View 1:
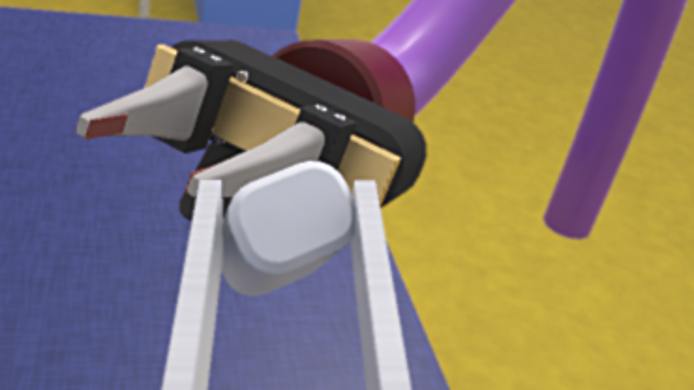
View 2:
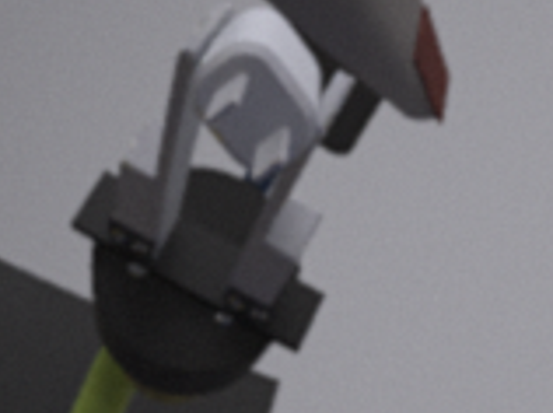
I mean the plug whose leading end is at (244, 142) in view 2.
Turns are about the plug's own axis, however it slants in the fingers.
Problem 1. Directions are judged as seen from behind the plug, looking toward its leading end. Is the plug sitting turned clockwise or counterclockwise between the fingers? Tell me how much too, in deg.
25° counterclockwise
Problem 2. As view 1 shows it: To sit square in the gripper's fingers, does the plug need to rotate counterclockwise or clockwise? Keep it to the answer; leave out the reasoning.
Clockwise
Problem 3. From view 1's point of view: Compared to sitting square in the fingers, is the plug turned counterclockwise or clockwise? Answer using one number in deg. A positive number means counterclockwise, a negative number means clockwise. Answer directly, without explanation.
25
